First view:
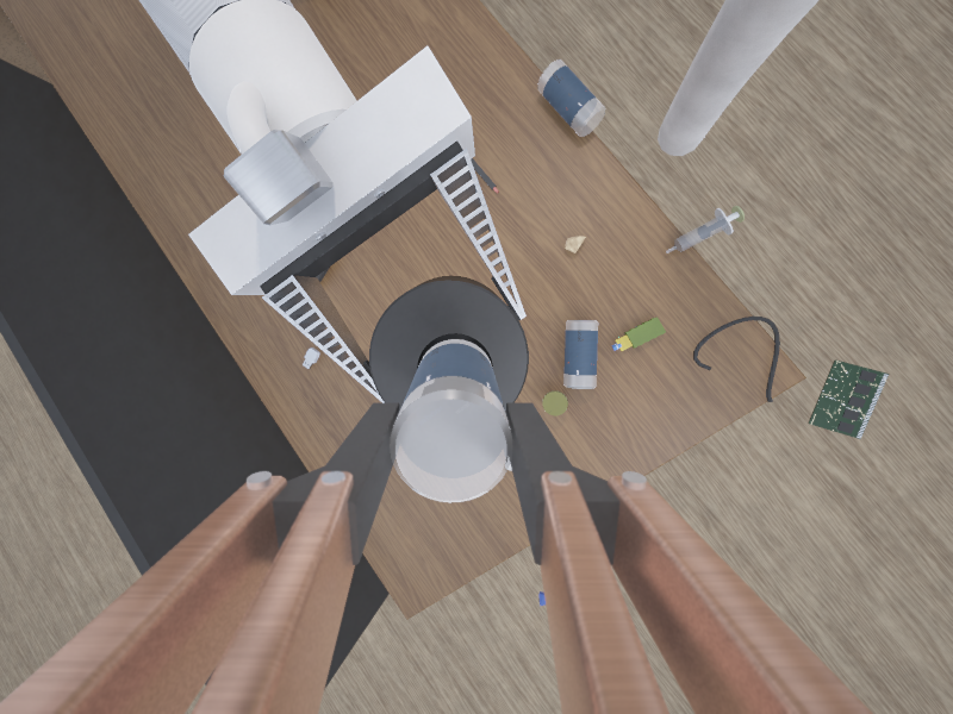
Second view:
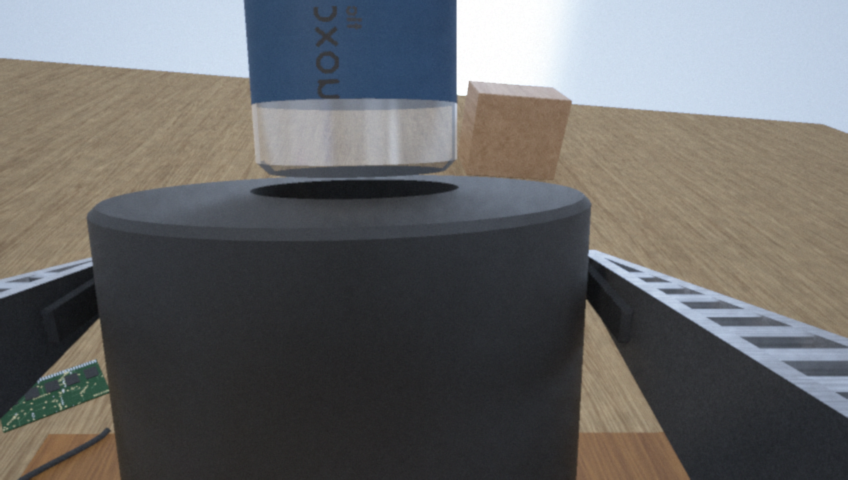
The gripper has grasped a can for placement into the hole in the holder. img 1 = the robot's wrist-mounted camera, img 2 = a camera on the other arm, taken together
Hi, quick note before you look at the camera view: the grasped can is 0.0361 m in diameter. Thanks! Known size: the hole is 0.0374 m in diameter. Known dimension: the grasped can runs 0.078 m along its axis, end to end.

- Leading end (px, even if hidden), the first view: (455, 374)
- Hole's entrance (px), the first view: (455, 370)
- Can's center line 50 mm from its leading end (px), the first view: (453, 414)
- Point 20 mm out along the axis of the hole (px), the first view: (454, 383)
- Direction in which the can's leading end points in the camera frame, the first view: [0.00, -0.24, 0.97]
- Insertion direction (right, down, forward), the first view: [0.00, -0.25, 0.97]
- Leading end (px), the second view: (358, 170)
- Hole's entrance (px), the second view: (356, 187)
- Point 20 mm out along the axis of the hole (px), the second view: (353, 73)
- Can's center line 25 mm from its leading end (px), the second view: (353, 27)
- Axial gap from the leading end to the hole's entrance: 3.0 mm
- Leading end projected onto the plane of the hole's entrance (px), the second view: (359, 186)
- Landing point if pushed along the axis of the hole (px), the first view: (455, 373)

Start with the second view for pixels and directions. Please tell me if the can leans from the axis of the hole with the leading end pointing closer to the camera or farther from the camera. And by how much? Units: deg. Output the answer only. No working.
0 degrees
